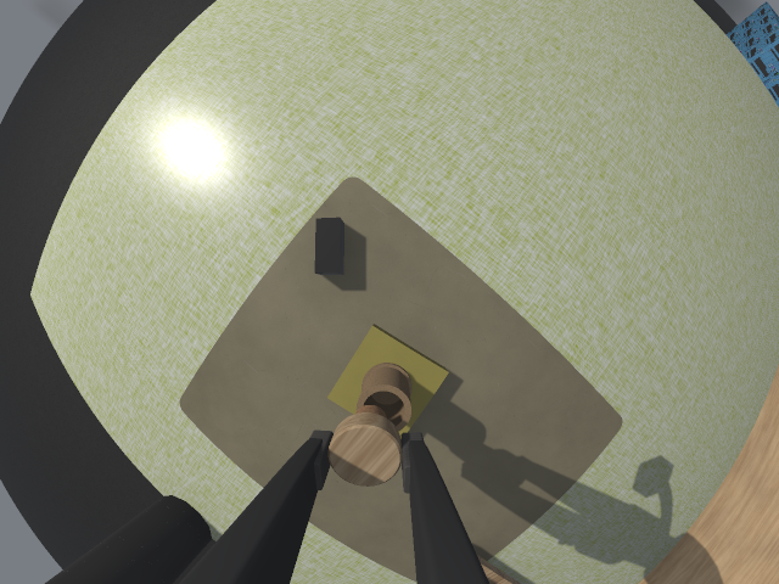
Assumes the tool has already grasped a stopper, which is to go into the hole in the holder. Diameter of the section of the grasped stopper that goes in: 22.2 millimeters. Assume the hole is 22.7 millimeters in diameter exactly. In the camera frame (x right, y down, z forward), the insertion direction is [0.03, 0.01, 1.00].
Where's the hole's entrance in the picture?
[383, 410]
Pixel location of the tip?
[370, 419]
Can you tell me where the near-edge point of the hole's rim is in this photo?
[387, 391]
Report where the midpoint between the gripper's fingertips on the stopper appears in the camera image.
[367, 444]
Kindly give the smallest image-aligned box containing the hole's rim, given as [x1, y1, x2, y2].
[363, 391, 404, 429]
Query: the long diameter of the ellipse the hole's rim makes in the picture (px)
42 px
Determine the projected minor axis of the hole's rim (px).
38 px
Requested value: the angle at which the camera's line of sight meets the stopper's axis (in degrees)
23 degrees
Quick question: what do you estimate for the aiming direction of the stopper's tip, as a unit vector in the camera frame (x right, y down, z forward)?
[0.00, 0.00, 1.00]
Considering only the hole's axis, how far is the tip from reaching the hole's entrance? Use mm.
2.3 mm
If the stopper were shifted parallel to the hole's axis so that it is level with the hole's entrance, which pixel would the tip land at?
[370, 418]
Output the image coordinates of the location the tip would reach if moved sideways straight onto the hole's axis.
[383, 412]
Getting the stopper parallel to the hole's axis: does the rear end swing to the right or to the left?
Left
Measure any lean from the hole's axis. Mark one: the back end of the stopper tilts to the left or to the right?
right
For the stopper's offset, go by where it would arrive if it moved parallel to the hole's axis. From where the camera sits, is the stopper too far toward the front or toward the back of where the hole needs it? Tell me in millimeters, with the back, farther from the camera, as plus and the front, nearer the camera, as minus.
+5.8 mm
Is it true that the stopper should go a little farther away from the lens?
No
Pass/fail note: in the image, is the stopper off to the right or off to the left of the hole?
Off to the left
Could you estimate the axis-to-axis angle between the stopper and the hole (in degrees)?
2 degrees
